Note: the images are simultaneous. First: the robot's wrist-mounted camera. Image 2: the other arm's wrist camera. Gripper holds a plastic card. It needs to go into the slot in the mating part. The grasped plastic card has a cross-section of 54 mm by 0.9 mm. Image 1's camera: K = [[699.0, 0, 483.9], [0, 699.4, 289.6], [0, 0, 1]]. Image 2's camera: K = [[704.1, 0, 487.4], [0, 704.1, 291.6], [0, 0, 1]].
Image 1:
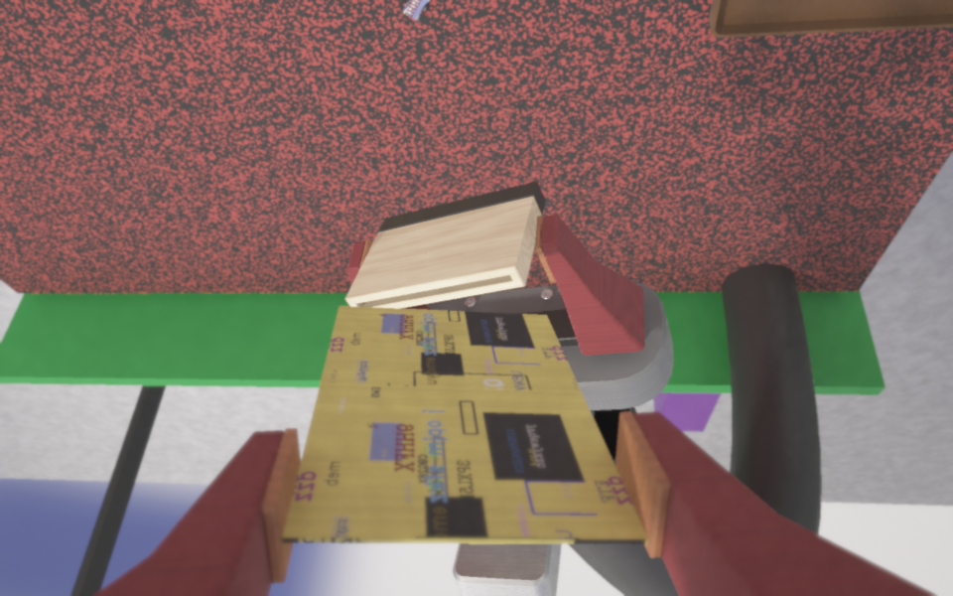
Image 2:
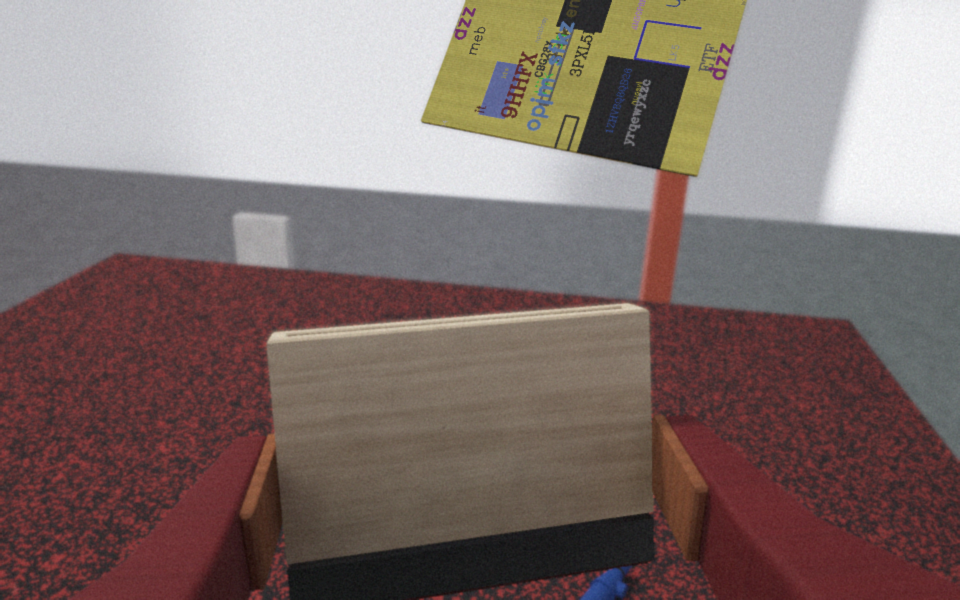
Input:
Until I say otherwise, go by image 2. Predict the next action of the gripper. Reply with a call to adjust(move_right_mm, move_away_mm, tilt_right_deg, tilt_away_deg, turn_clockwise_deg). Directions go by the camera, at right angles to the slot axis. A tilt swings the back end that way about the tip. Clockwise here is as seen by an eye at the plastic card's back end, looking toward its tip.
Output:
adjust(-16.5, -20.2, -20, -20, -28)

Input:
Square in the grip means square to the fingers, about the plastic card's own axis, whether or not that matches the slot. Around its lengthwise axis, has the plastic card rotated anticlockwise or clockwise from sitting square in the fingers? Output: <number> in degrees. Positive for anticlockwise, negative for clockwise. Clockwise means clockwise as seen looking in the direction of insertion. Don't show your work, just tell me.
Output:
-5
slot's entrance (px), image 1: (430, 293)
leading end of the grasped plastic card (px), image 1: (444, 311)
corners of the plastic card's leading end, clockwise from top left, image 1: (344, 305), (541, 314), (541, 317), (344, 308)
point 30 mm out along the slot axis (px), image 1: (403, 365)
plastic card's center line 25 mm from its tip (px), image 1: (449, 354)
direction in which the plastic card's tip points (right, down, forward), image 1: [-0.10, -0.36, 0.93]
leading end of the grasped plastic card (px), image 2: (550, 148)
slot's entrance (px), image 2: (463, 320)
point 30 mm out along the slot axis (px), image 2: (453, 133)
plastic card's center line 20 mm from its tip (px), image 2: (581, 55)
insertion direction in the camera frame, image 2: [0.05, 0.99, 0.13]
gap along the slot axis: 28.3 mm
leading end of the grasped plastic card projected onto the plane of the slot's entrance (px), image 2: (556, 298)
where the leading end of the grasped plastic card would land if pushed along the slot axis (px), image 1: (468, 243)

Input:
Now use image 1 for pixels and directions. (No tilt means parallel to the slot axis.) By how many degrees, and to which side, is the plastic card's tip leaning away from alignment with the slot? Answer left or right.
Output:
9 degrees, left

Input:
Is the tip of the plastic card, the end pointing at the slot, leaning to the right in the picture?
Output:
No
